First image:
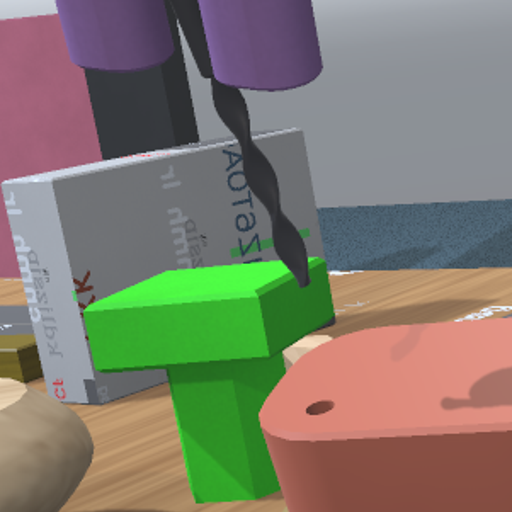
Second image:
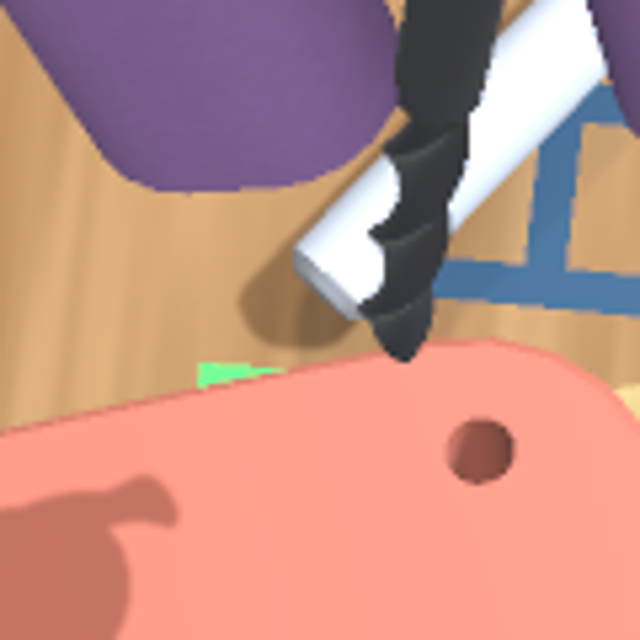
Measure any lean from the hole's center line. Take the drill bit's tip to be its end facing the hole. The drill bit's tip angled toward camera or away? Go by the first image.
toward
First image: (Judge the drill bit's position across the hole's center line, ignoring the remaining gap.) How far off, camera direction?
2 mm too close to the camera.
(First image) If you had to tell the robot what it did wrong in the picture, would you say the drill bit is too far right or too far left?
I'd say it's too far right.
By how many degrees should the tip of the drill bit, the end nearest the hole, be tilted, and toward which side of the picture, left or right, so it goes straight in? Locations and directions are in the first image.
6° to the left
